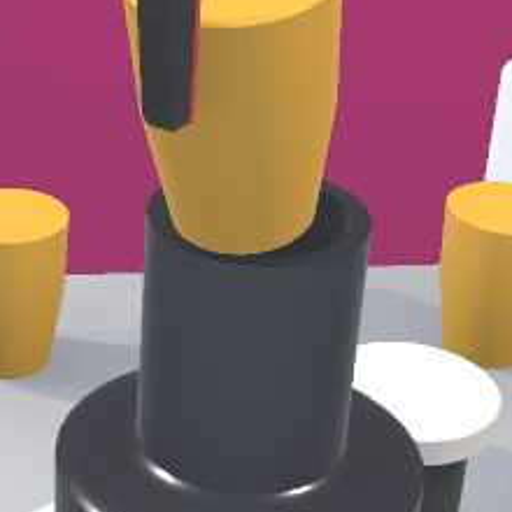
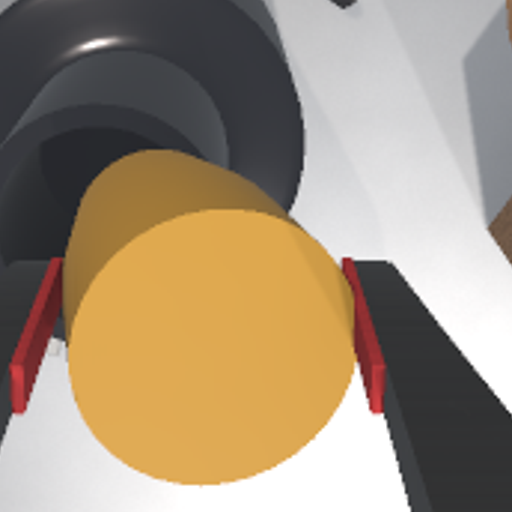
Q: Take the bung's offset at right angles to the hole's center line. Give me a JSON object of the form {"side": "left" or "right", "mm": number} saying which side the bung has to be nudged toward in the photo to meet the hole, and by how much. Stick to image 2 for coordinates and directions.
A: {"side": "left", "mm": 7.4}
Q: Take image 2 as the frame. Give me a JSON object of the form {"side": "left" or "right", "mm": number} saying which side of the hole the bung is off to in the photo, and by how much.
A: {"side": "right", "mm": 7.4}
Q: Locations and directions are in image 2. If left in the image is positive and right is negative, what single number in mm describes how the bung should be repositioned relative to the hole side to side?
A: +7.4 mm
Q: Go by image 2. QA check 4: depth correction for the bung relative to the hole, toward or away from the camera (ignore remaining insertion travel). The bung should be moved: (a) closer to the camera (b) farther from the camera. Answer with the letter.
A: b
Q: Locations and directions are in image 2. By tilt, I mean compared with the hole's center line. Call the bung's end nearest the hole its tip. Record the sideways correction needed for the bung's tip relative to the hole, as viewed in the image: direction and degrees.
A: Right, 12°
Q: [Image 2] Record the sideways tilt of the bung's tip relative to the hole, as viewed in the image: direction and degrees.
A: Left, 12°
